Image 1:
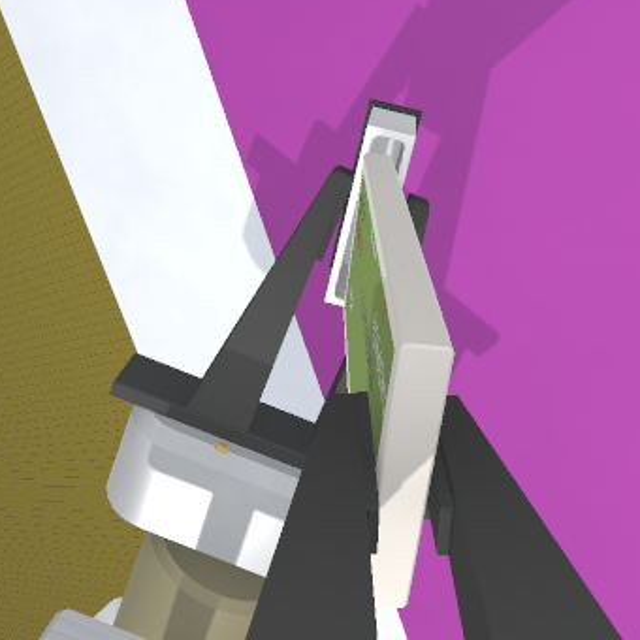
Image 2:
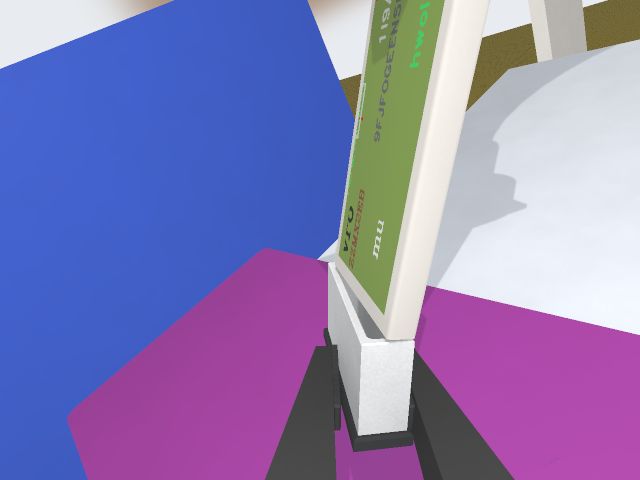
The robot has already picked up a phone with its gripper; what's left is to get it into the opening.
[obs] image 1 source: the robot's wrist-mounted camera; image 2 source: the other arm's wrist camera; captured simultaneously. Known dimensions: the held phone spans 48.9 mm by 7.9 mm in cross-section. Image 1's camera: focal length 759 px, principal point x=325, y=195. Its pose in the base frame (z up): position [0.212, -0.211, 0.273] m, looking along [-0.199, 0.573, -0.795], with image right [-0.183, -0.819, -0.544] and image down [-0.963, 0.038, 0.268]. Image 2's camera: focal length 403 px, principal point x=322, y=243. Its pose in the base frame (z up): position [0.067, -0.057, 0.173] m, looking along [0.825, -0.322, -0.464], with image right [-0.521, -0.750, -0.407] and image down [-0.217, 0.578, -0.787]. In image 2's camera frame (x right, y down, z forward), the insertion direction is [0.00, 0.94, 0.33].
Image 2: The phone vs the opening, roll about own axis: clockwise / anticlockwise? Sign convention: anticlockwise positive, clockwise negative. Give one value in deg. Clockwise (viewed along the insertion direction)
6
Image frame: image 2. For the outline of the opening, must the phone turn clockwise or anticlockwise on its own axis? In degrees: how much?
6 degrees clockwise
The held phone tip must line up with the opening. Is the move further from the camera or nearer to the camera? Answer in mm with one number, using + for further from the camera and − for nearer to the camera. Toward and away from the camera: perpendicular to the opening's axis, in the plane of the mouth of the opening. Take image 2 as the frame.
3.4
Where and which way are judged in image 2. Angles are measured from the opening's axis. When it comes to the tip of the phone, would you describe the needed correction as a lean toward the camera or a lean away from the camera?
Away
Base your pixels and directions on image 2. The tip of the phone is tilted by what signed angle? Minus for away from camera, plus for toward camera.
+2°
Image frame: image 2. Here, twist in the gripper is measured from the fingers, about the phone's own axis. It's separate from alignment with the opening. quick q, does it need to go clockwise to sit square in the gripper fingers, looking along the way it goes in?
no
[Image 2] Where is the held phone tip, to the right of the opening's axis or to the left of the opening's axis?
right
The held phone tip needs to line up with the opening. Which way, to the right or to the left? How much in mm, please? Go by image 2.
1.4 mm left
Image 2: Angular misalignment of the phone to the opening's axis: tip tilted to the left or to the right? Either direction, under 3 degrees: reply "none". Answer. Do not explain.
left
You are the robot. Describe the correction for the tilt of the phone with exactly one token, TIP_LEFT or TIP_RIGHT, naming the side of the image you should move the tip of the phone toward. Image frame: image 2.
TIP_RIGHT
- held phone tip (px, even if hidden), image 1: x=366, y=236
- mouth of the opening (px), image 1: x=368, y=222
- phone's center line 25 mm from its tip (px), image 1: x=372, y=273
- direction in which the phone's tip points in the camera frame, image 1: [0.00, -0.32, 0.95]
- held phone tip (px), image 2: x=367, y=296
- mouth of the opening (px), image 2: x=363, y=293
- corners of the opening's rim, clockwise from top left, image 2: x=335, y=264, x=359, y=262, x=402, y=336, x=368, y=338
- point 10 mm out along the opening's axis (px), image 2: x=364, y=263
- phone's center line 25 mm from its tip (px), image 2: x=381, y=216
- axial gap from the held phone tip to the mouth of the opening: 1.0 mm
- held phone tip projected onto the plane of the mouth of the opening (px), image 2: x=367, y=298
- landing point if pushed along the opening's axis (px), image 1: x=367, y=235
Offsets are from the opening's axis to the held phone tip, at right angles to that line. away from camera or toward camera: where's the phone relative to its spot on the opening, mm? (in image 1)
away from camera, 3.7 mm
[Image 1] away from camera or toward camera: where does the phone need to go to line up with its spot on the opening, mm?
toward camera, 3.7 mm
